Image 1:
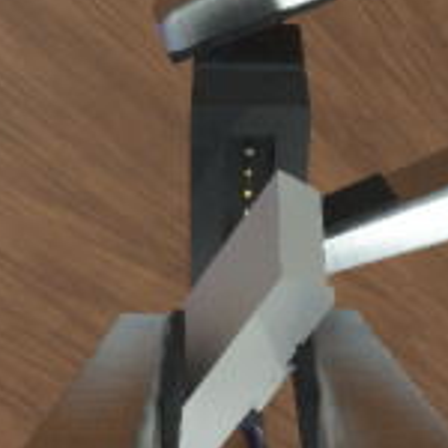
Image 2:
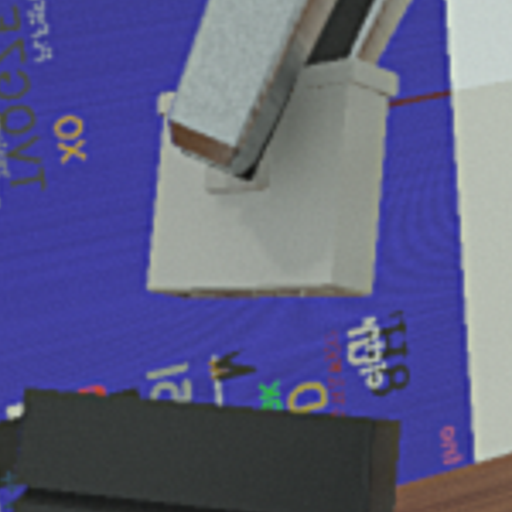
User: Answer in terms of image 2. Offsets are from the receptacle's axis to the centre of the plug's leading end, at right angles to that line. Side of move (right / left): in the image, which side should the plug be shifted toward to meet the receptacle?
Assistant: Left
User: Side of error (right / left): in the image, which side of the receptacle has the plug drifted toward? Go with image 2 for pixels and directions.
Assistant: Right
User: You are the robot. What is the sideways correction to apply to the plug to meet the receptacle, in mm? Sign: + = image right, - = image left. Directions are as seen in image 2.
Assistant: -3 mm
